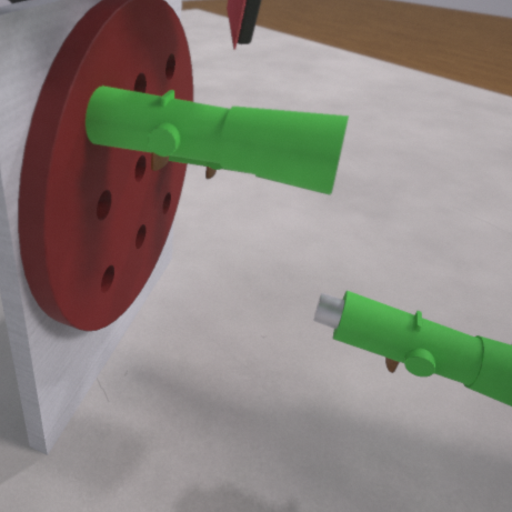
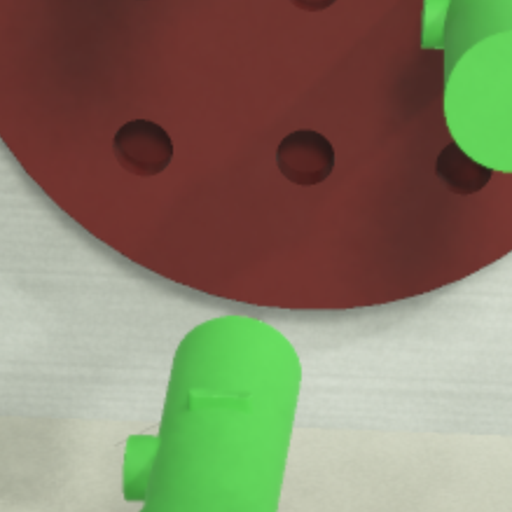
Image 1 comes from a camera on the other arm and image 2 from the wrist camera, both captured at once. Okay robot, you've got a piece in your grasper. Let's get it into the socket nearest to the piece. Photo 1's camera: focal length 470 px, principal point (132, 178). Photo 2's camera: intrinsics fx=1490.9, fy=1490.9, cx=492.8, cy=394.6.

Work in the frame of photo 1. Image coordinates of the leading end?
(317, 306)
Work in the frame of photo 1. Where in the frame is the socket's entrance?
(140, 236)
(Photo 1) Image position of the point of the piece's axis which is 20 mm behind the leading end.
(395, 334)
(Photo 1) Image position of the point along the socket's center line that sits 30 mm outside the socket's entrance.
(229, 260)
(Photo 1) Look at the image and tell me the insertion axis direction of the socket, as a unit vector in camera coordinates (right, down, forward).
[-0.90, -0.20, 0.38]
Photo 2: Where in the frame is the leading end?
(242, 345)
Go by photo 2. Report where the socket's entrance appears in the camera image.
(305, 157)
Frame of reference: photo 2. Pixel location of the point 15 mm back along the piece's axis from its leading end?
(228, 415)
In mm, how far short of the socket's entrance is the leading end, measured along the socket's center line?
57 mm
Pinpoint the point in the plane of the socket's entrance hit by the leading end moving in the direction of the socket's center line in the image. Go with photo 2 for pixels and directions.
(268, 178)
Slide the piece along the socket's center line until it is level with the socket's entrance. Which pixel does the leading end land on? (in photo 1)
(134, 254)
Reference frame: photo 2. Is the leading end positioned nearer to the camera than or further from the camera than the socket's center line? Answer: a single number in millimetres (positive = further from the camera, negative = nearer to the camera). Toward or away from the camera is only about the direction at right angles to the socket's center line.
4
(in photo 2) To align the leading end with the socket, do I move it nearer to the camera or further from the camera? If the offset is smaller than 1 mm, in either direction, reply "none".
Nearer
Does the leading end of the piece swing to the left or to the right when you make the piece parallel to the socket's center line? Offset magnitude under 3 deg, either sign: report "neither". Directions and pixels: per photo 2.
neither
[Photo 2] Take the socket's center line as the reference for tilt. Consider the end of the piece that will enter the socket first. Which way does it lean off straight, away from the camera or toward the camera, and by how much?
Toward the camera, 3.7°
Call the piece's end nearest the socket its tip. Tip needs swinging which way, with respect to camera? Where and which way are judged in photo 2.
Away from the camera.
